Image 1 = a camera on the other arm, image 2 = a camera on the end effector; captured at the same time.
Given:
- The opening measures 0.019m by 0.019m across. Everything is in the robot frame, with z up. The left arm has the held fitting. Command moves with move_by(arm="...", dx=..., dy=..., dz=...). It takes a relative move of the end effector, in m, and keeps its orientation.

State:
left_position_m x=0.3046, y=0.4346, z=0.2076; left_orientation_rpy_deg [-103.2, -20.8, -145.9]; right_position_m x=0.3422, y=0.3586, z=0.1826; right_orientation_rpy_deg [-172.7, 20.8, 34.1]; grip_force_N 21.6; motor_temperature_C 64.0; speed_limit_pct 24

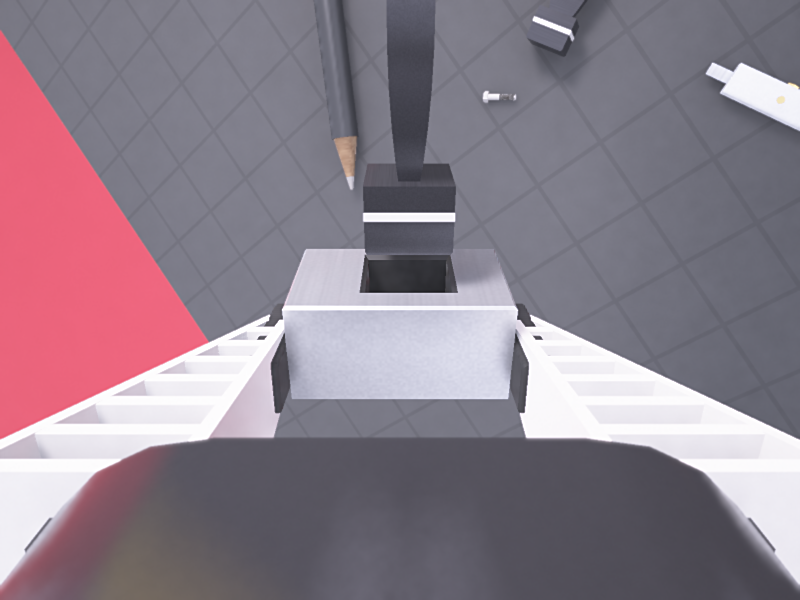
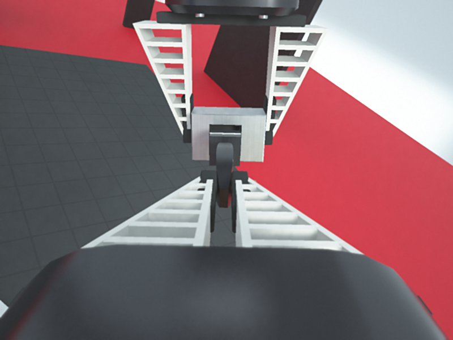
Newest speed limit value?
24%

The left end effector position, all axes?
x=0.3046, y=0.4346, z=0.2076
